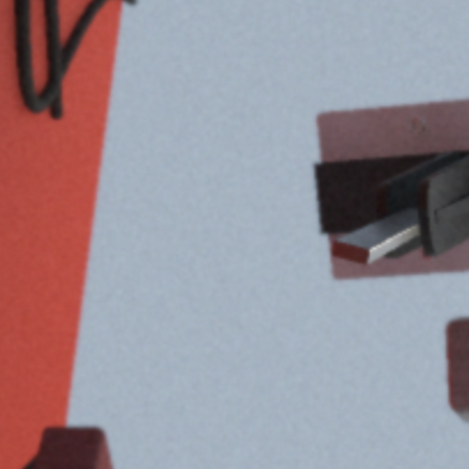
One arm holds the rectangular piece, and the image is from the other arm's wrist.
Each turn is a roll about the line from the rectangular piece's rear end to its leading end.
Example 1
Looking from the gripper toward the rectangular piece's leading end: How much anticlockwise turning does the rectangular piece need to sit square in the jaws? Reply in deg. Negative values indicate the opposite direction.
-18
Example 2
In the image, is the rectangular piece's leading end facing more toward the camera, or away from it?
toward
